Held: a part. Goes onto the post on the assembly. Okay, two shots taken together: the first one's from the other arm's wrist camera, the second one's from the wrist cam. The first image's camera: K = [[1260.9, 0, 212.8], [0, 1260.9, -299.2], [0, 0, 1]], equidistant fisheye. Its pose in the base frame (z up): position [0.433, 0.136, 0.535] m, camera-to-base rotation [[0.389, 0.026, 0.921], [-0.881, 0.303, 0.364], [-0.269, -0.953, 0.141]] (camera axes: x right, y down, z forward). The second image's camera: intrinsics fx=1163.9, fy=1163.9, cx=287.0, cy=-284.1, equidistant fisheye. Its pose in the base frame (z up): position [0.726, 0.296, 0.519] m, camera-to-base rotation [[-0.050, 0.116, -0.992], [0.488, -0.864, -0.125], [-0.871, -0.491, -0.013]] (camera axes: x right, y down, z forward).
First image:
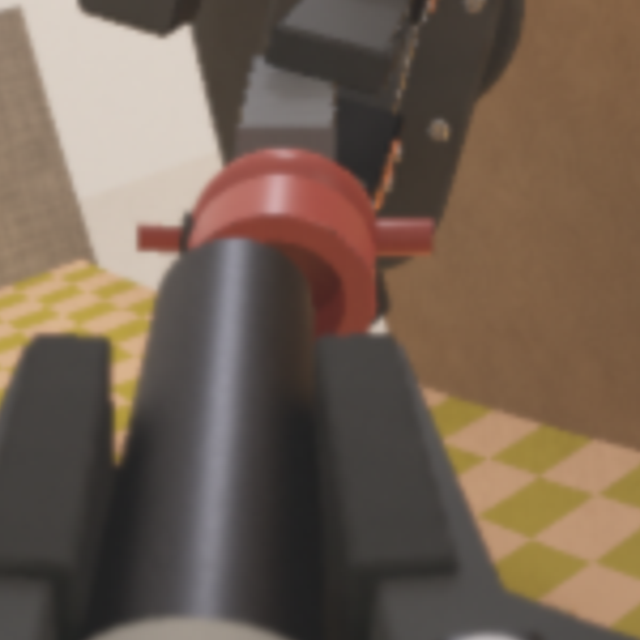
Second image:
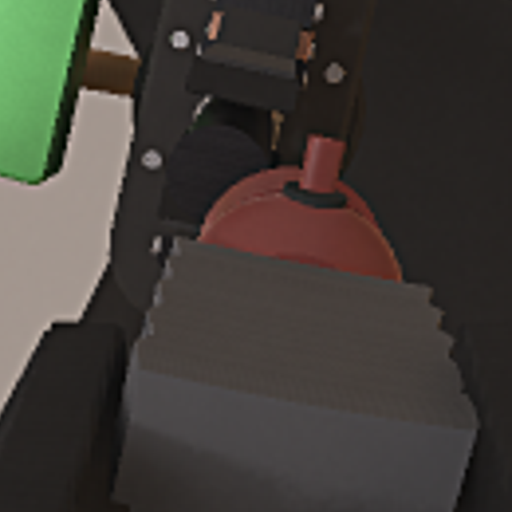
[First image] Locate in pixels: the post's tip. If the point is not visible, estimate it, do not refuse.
[233, 307]

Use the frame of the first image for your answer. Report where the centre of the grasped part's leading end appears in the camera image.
[276, 303]

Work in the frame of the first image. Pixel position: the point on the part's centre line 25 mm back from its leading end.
[283, 231]

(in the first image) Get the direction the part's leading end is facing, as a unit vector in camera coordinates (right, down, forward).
[-0.09, -0.01, -1.00]

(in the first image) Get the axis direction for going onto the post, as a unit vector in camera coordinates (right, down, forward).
[-0.05, 0.00, -1.00]

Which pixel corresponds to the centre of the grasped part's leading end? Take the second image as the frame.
[290, 254]

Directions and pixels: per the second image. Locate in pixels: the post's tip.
[217, 175]

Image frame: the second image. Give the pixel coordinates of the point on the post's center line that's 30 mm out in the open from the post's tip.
[204, 208]

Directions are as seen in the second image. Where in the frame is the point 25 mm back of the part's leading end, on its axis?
[290, 307]

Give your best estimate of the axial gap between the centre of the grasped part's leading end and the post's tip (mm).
27.1 mm

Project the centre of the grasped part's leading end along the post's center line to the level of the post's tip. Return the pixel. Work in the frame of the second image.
[290, 218]

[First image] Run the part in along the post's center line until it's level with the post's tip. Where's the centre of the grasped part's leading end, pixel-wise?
[274, 407]

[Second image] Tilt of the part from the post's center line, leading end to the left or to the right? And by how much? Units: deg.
0 deg

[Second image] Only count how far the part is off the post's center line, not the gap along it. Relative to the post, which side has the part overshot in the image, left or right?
Right

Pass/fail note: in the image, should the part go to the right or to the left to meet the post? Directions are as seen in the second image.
To the left

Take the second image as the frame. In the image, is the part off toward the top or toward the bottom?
Bottom

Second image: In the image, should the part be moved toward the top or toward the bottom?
Top

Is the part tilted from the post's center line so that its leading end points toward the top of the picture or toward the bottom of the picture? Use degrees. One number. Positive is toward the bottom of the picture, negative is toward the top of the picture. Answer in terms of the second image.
-2

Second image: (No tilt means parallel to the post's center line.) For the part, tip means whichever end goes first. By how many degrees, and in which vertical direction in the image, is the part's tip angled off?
2° up
